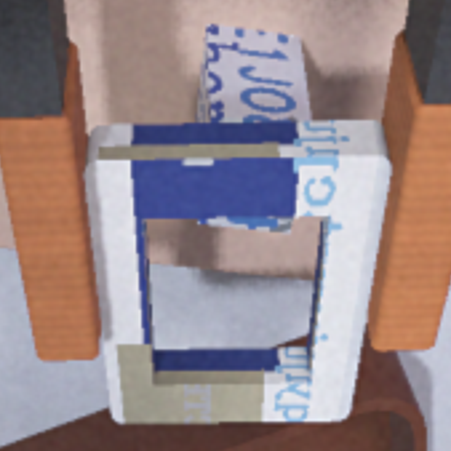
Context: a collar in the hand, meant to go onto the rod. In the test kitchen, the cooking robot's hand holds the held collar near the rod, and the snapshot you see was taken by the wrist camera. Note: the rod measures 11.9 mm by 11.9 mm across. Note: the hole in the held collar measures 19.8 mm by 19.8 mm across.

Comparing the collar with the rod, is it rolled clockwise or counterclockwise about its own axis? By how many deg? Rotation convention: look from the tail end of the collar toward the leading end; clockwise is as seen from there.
Counterclockwise, 8 degrees
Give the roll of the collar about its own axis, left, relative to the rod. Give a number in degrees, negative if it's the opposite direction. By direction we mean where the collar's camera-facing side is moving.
8
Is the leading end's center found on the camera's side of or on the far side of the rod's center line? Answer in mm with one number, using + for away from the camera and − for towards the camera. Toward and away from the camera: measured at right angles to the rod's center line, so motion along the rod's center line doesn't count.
3.9
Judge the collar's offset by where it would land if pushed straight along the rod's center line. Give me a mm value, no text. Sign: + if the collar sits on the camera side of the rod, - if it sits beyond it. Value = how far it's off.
-3.9
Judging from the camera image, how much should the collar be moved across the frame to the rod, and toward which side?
3.2 mm toward the right
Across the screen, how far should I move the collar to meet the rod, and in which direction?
3.2 mm to the right
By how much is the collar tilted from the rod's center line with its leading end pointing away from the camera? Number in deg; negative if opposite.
1
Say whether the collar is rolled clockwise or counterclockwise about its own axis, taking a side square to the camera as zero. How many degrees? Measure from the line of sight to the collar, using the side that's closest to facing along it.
Clockwise, 3 degrees
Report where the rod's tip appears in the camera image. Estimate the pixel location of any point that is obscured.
(252, 177)
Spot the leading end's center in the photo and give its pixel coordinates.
(232, 271)
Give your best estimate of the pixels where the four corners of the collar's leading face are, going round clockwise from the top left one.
(86, 123), (387, 118), (344, 385), (114, 388)
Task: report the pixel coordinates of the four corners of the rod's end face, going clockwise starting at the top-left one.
(210, 115), (312, 128), (290, 233), (197, 223)
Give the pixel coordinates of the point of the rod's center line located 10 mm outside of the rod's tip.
(256, 228)
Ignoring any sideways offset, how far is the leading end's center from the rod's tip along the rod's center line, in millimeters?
11.2 mm
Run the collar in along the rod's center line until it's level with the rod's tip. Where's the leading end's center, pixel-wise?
(228, 215)
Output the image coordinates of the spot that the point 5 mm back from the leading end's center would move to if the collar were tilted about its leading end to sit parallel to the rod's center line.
(233, 298)
